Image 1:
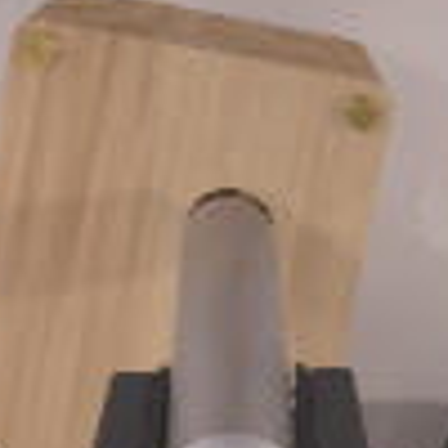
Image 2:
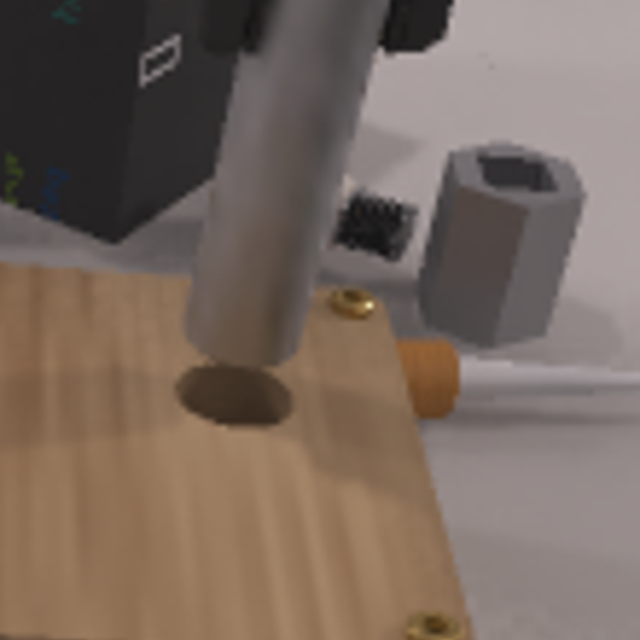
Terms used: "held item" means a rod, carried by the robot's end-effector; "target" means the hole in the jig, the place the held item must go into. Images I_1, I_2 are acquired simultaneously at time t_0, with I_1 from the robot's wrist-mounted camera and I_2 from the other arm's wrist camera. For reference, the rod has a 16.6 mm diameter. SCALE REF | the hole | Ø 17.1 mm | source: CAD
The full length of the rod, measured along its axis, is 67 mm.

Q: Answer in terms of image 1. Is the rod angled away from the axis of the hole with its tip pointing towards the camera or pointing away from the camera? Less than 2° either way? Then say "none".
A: Towards
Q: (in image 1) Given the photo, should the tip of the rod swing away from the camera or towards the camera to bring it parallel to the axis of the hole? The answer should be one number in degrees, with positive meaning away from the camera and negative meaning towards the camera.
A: 2.9
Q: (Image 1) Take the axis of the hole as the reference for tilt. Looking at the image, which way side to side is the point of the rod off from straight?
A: Left
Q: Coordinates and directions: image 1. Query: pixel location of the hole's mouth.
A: (229, 233)
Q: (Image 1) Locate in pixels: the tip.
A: (227, 239)
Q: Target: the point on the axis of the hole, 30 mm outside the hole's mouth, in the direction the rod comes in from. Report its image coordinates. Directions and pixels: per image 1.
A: (226, 308)
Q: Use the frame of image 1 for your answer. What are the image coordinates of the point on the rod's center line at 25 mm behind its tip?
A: (229, 312)
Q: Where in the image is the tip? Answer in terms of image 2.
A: (239, 339)
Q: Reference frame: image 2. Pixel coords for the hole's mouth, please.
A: (235, 395)
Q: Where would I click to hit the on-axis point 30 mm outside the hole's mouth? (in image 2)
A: (271, 203)
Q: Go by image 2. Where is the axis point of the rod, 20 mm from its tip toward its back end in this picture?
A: (269, 214)
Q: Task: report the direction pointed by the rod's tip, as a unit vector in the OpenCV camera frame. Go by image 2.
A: [-0.11, 0.74, 0.66]
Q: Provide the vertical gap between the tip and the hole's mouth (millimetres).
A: 7.8
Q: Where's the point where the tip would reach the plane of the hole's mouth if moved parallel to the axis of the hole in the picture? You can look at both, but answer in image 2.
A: (230, 387)
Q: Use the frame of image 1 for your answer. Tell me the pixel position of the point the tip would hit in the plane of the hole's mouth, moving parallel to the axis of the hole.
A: (228, 222)
